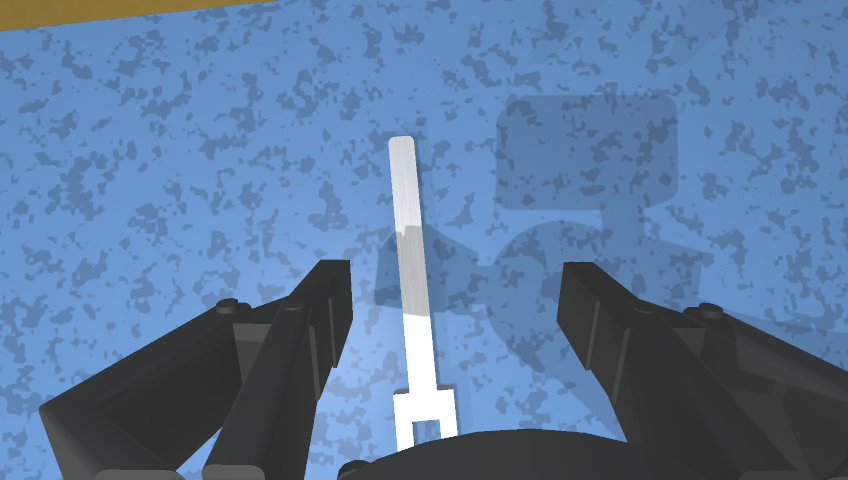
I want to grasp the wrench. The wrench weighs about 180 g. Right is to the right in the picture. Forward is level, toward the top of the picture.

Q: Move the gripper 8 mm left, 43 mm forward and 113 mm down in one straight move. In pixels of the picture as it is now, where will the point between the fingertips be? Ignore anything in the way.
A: (427, 216)

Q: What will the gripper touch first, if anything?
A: The table

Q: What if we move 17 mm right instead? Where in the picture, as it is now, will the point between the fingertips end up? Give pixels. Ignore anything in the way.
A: (509, 291)

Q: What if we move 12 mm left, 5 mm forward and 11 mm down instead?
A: (417, 275)

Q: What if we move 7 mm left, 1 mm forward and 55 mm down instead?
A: (430, 285)

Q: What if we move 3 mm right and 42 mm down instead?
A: (455, 289)

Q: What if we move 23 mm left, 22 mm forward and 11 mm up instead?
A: (381, 218)

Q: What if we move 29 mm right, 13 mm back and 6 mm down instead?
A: (542, 329)

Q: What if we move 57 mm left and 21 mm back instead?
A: (273, 359)

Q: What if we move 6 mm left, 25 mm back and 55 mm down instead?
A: (432, 344)
